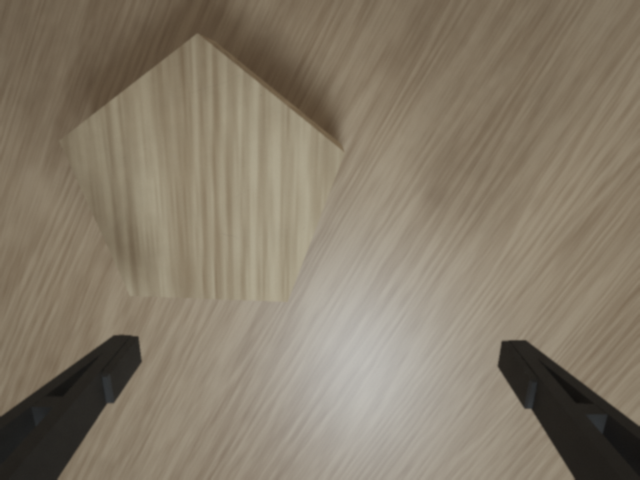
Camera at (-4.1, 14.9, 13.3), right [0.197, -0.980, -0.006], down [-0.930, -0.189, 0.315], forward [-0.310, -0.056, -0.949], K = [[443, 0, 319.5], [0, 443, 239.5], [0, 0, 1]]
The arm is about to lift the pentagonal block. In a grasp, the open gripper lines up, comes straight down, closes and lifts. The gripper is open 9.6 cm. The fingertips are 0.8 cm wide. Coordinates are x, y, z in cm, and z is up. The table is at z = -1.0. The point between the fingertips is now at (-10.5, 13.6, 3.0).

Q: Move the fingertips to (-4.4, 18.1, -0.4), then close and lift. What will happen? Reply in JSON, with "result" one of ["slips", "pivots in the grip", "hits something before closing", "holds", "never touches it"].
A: {"result": "slips"}
